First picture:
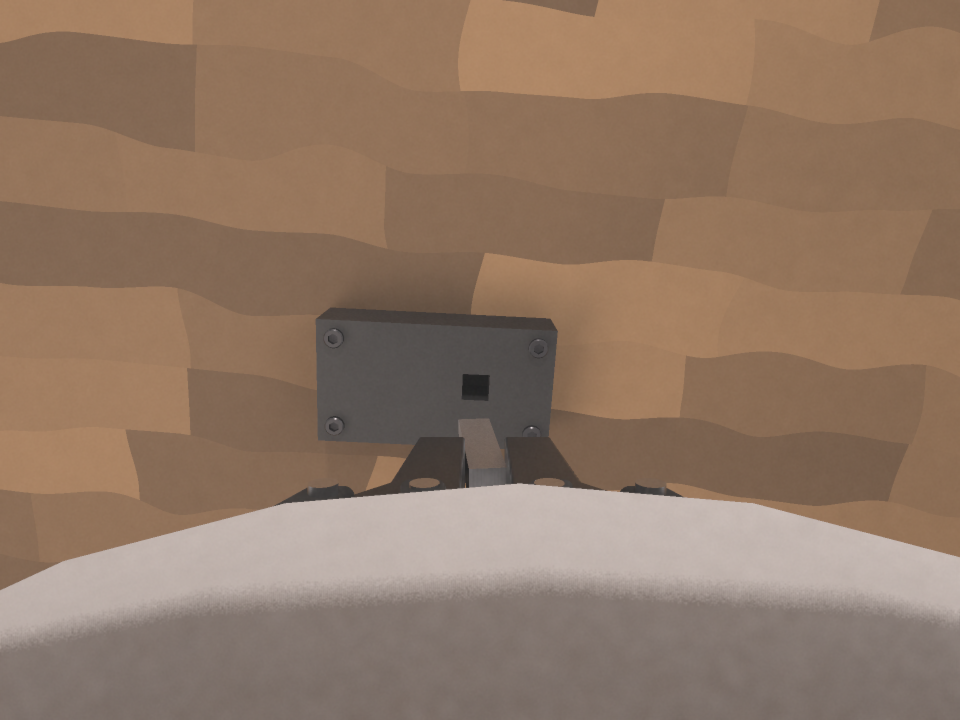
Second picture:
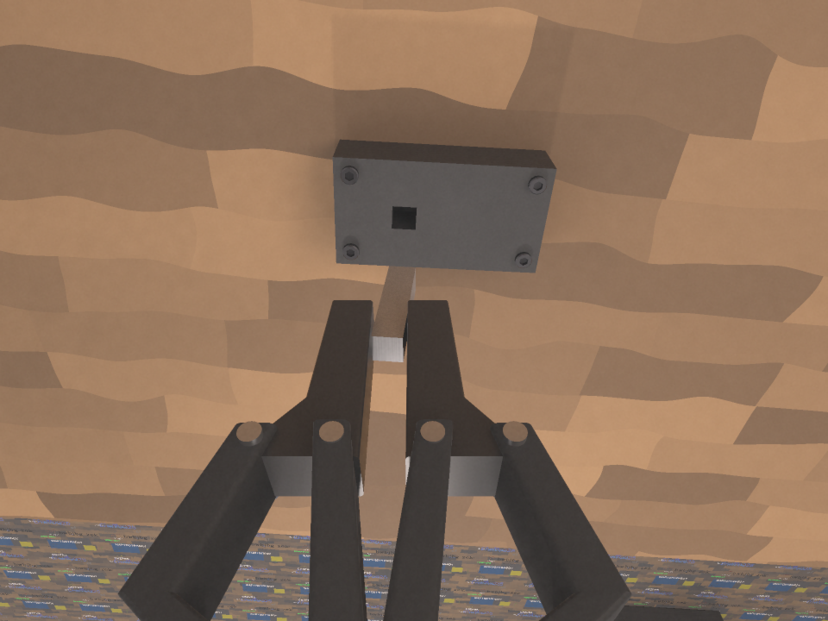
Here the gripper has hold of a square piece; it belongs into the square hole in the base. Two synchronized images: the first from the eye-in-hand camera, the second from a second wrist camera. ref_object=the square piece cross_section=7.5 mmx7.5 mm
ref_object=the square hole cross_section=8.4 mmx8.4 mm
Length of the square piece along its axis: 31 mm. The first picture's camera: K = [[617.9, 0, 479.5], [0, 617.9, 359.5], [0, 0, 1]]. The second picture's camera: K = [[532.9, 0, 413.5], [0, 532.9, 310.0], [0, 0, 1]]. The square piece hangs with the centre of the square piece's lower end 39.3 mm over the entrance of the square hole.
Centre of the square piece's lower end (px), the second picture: [402, 277]
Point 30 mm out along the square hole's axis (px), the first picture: [475, 422]
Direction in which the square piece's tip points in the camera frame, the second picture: [0.10, -0.59, 0.80]
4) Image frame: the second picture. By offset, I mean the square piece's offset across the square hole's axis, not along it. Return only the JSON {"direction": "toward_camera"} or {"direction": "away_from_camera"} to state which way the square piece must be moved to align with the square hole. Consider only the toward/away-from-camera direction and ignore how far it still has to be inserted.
{"direction": "toward_camera"}
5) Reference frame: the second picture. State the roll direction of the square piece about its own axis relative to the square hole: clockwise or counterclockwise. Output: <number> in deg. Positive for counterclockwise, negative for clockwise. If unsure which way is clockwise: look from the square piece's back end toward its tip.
+3
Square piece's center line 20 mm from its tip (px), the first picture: [482, 464]
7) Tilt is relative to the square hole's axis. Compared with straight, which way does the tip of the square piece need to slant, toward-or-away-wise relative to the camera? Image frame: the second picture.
Away from the camera
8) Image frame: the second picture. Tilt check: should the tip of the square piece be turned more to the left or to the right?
left
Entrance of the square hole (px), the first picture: [475, 387]
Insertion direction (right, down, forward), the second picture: [0.01, -0.56, 0.83]
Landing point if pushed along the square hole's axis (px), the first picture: [474, 385]
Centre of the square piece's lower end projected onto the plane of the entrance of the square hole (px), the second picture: [405, 219]
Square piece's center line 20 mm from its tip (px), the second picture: [393, 320]
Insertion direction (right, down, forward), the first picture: [-0.01, -0.26, 0.97]
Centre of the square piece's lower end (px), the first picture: [473, 433]
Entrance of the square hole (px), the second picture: [404, 218]
